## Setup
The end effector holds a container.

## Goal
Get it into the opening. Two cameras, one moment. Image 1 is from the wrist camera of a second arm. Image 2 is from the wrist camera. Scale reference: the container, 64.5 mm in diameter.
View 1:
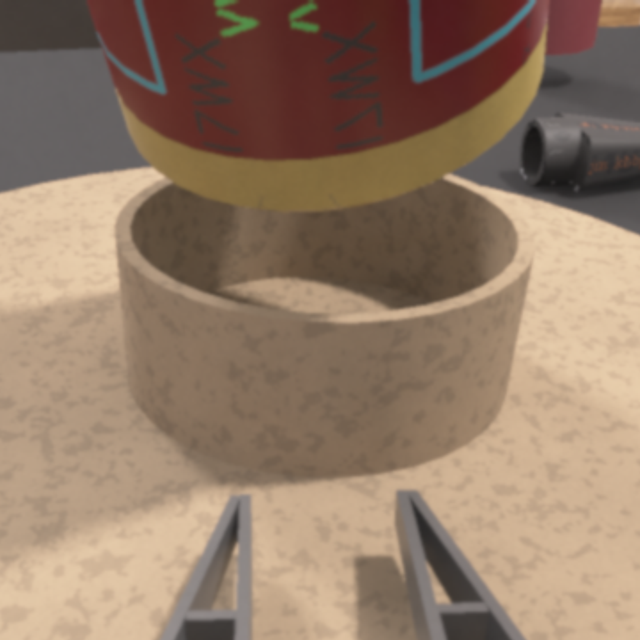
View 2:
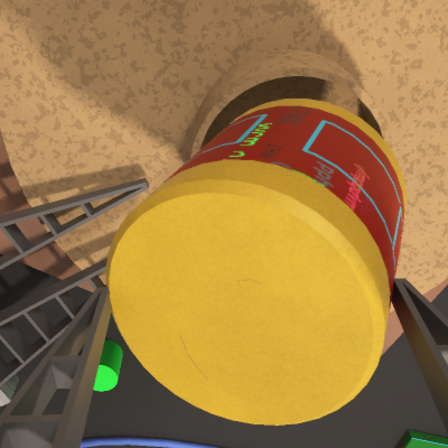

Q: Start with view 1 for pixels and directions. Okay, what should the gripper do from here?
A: Tilt the container's rear end 8.7 degrees to the right and 18.3 degrees further from the camera, pivoting on its leading end. Then push it straight in.
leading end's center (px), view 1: (329,82)
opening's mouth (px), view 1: (323,223)
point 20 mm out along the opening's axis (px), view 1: (329,102)
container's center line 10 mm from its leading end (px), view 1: (322,21)
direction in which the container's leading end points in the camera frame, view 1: [0.16, 0.56, 0.81]
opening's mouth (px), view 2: (290,172)
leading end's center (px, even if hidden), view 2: (299,200)
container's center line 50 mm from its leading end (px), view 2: (254,280)
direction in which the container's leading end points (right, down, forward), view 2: [0.34, -0.50, 0.80]
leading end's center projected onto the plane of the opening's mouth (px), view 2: (291,172)
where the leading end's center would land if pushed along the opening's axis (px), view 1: (322,223)
